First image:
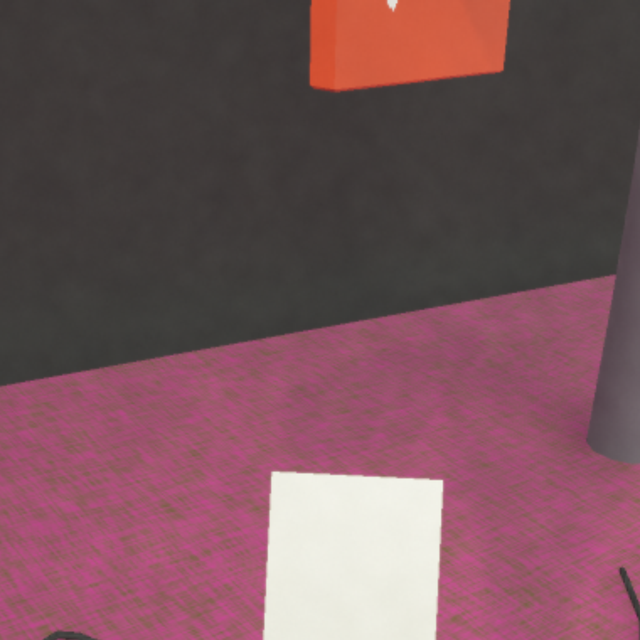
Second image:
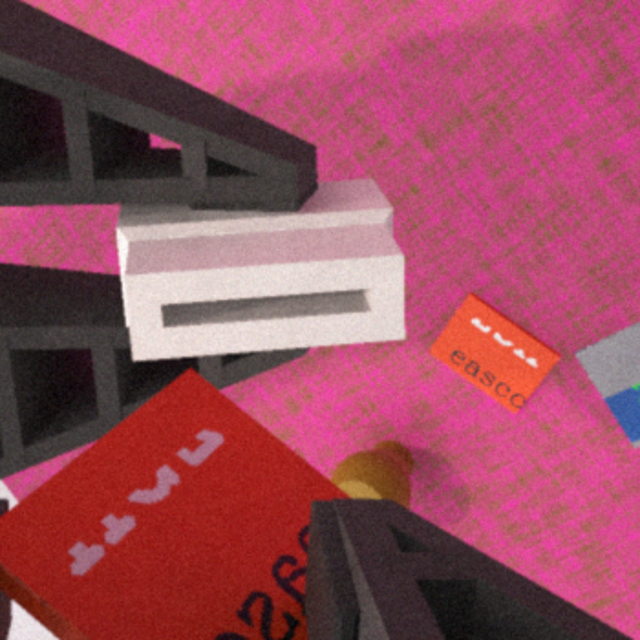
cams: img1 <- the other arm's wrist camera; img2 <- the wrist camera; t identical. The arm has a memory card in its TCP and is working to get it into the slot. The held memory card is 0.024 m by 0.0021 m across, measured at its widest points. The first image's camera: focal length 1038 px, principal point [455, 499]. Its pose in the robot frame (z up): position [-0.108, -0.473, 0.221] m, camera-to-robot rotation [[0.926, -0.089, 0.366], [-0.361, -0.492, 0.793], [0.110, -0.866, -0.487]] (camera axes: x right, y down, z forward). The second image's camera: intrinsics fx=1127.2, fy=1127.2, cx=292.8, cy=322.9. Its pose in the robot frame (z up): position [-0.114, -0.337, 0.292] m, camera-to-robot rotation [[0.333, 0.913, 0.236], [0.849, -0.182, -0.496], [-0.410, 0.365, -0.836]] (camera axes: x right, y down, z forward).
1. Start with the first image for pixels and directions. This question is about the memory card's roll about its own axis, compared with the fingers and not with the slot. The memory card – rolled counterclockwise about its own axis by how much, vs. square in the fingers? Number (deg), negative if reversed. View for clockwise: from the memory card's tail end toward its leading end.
-27.5
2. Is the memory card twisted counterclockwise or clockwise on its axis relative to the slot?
clockwise
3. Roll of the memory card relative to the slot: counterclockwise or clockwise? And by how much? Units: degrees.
34.6° clockwise
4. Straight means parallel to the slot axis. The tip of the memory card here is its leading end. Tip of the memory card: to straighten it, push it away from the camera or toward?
Toward
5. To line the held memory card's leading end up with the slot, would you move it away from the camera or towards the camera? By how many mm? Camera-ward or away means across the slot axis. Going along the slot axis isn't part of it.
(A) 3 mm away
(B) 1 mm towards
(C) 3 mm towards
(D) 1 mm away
D
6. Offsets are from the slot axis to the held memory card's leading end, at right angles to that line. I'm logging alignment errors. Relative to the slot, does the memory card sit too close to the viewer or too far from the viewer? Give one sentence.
It sits too close to the viewer.
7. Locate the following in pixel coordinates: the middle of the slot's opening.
[357, 481]
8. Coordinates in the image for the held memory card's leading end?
[417, 79]
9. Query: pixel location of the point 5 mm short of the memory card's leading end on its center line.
[421, 8]
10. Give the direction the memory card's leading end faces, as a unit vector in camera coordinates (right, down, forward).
[-0.08, 0.87, 0.48]
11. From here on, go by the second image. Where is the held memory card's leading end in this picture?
[286, 455]
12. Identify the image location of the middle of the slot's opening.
[267, 308]
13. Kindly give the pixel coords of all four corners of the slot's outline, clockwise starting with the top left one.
[160, 304], [371, 288], [372, 311], [162, 328]
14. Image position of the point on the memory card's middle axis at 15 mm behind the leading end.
[211, 536]
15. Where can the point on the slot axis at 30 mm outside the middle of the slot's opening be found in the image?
[291, 418]
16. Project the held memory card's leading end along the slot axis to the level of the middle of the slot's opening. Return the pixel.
[262, 332]
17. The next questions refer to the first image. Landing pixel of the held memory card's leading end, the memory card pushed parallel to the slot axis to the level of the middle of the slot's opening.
[397, 482]
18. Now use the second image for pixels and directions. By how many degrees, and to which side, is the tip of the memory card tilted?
28.9° to the right
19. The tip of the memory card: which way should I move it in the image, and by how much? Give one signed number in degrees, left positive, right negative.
28.9°
